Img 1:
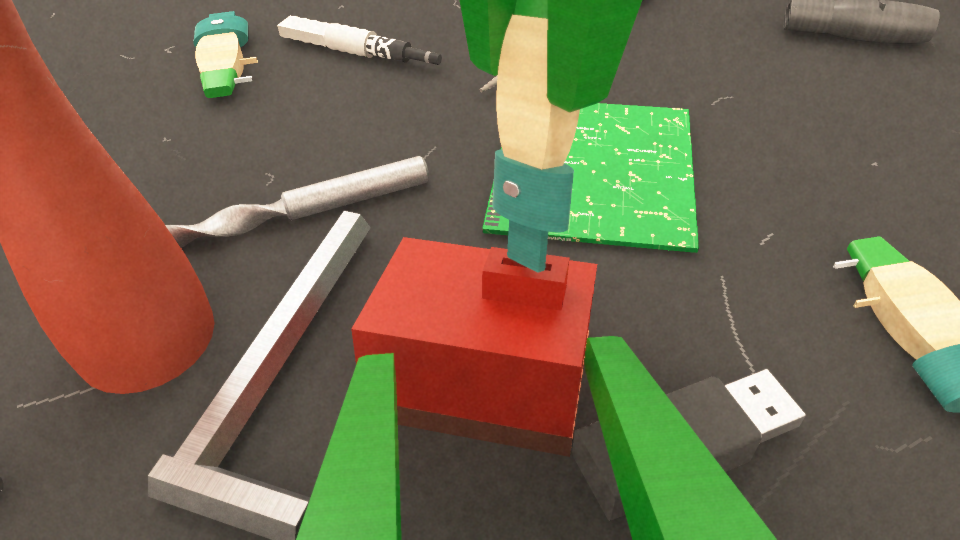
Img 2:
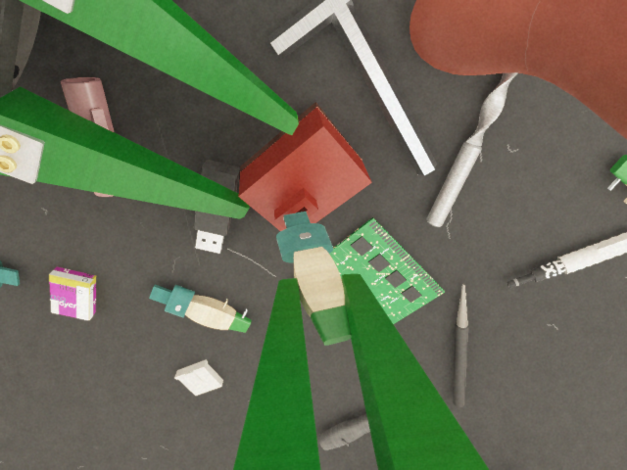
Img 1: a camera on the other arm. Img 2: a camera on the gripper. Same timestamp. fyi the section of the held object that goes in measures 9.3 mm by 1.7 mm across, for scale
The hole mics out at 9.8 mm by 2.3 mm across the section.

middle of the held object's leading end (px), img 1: (525, 264)
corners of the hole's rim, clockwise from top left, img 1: (503, 257), (552, 264), (550, 271), (500, 263)
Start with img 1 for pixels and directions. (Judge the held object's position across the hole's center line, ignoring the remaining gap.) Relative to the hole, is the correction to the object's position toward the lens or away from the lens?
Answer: Away from the lens
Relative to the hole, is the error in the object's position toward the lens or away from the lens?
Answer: Toward the lens
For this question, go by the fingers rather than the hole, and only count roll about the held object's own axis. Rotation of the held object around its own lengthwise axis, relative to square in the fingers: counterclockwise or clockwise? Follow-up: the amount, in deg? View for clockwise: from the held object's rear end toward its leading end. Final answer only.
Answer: 1° clockwise
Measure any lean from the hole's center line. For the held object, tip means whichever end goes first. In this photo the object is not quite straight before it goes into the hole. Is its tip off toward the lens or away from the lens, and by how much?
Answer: Toward the lens, 13°
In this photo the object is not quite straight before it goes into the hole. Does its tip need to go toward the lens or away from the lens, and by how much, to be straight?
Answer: Away from the lens, 13°
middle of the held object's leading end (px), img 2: (294, 214)
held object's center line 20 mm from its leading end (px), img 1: (532, 163)
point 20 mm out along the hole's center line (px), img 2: (301, 248)
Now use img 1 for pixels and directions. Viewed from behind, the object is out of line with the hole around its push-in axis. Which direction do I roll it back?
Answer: Counterclockwise
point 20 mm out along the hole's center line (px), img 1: (532, 174)
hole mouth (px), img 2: (296, 215)
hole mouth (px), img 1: (526, 264)
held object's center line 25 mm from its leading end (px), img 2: (311, 263)
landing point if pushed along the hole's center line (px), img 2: (294, 213)
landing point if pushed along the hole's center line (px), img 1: (525, 268)
